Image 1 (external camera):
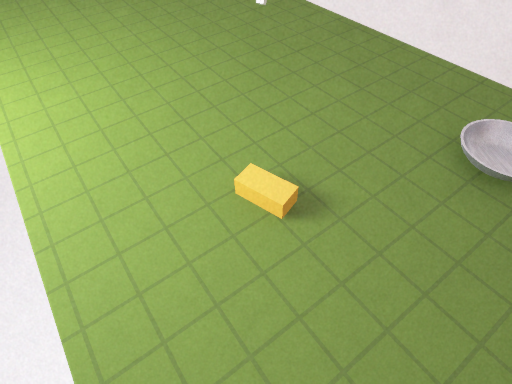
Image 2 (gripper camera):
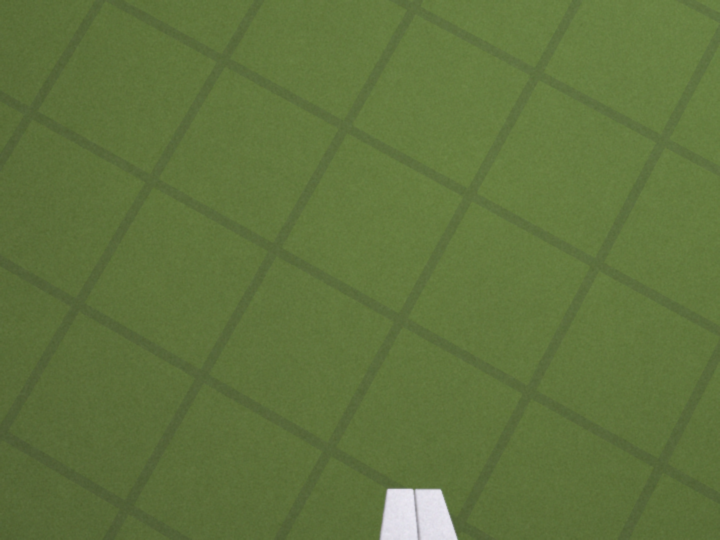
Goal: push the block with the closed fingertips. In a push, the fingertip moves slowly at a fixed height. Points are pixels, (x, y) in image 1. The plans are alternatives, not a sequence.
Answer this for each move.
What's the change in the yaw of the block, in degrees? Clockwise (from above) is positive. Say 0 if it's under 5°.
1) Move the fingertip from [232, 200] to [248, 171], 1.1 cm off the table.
52
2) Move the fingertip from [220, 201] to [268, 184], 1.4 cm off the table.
40
